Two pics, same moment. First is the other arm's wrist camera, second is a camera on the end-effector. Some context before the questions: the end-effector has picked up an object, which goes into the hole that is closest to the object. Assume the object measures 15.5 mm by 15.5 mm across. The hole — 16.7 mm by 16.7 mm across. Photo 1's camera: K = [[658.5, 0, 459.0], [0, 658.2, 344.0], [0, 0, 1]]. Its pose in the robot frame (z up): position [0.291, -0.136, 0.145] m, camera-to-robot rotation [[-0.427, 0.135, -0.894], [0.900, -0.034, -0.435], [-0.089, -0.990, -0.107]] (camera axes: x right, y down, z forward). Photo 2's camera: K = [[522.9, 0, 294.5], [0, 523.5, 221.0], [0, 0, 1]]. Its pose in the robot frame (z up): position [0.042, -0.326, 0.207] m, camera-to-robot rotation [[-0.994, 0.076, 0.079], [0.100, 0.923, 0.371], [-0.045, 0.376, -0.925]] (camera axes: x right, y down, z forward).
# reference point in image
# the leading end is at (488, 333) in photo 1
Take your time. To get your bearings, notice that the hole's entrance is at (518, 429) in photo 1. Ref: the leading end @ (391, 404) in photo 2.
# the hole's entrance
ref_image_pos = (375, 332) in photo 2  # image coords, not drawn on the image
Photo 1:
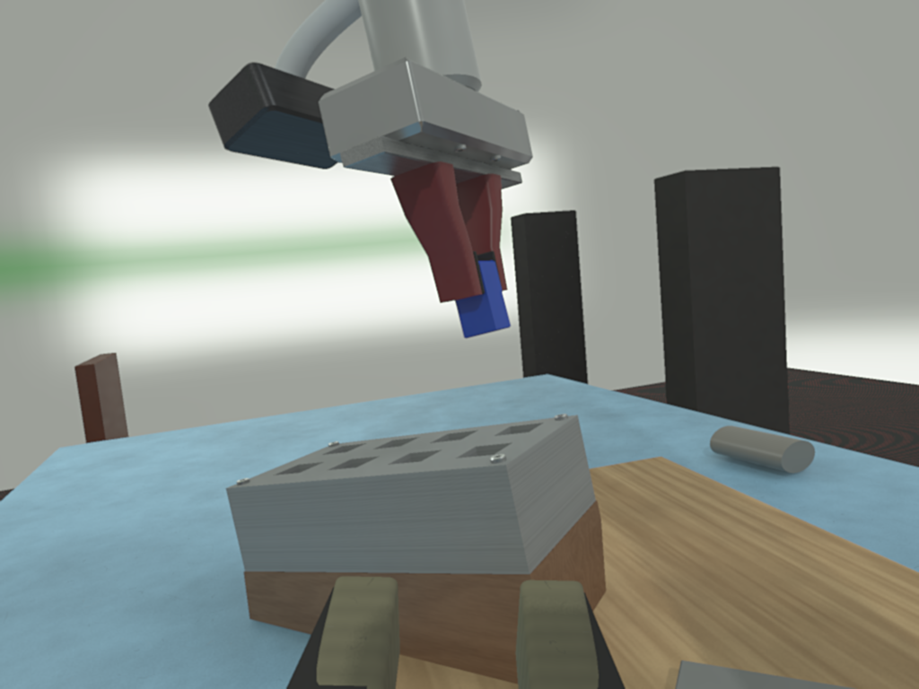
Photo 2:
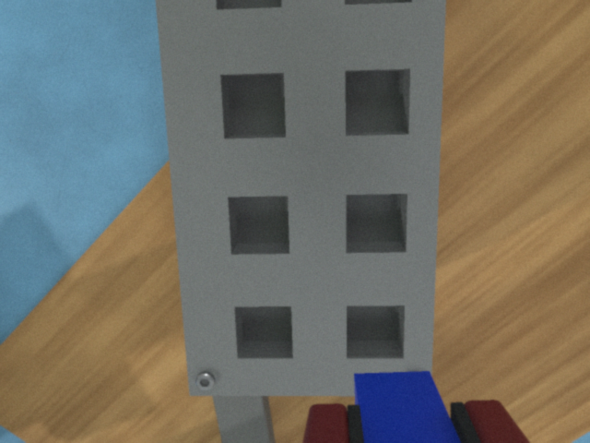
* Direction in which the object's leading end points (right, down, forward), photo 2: [0.04, -0.20, 0.98]
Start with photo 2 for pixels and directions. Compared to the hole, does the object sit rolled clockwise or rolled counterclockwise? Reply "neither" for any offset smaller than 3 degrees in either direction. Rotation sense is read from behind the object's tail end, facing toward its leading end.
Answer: neither
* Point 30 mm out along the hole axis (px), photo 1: (504, 360)
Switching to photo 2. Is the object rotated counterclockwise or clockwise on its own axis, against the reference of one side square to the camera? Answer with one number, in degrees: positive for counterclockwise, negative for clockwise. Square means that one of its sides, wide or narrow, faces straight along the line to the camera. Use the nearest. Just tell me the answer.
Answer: -12
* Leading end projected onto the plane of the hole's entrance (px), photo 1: (509, 430)
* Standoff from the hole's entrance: 43.0 mm
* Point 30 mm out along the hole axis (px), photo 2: (387, 389)
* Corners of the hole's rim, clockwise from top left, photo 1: (493, 436), (509, 426), (544, 422), (528, 432)
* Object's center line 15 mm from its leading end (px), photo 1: (479, 299)
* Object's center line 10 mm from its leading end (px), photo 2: (399, 432)
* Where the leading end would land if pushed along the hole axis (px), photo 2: (372, 318)
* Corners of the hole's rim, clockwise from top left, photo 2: (346, 306), (404, 305), (403, 358), (346, 358)
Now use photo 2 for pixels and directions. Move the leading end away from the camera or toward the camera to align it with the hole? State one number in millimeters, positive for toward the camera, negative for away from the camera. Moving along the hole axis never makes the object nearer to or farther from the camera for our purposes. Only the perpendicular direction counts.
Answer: -4.4
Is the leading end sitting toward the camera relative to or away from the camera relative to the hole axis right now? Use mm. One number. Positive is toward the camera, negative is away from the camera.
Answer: 4.4
